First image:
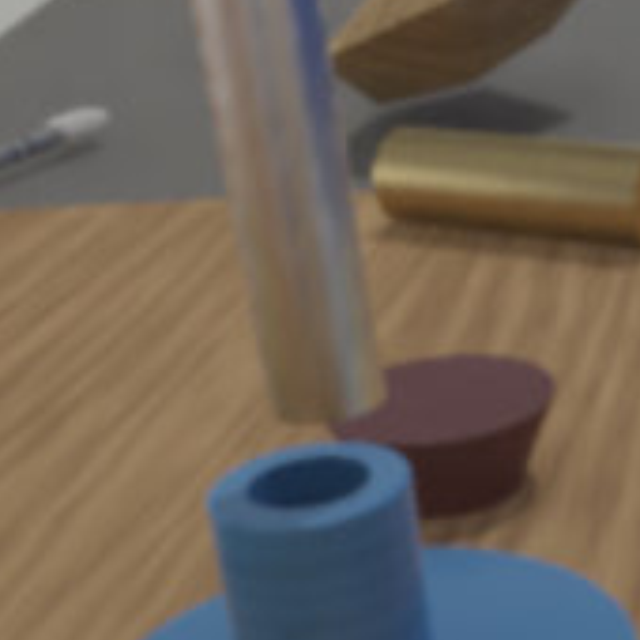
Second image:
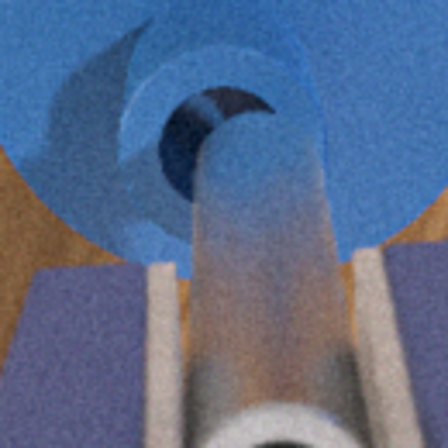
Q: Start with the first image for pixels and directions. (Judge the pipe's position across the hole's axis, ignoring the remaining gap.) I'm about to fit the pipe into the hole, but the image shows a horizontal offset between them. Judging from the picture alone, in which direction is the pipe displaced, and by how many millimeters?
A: Right, 4 mm.
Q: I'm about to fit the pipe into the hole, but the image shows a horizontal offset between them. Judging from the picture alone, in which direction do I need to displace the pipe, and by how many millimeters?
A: Left, 4 mm.
